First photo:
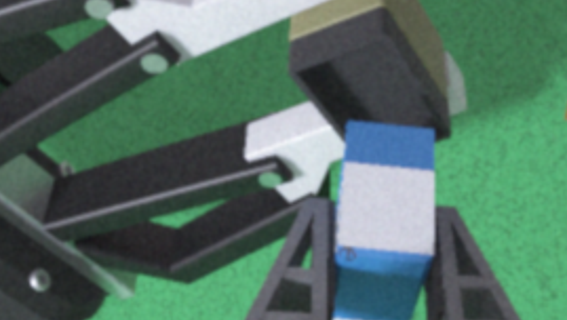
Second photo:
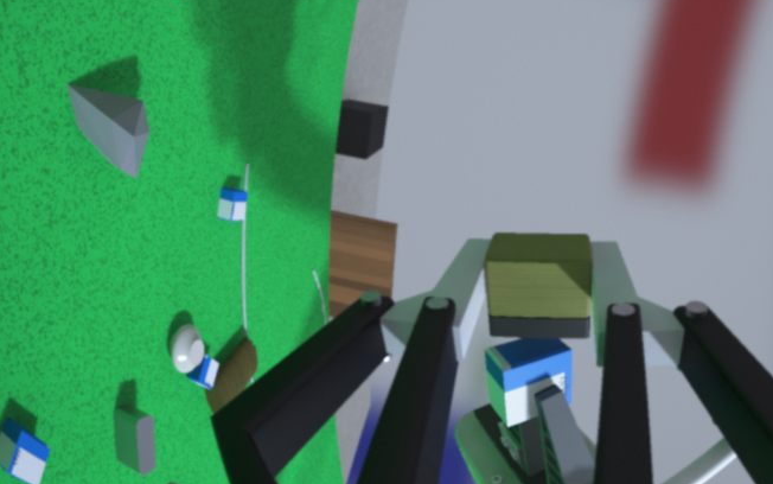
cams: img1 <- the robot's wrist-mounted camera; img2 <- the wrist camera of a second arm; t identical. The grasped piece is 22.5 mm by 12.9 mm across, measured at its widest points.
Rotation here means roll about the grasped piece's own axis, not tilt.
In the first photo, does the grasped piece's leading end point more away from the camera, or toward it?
Away
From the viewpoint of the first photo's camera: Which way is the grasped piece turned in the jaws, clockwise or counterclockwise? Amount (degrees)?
0 degrees
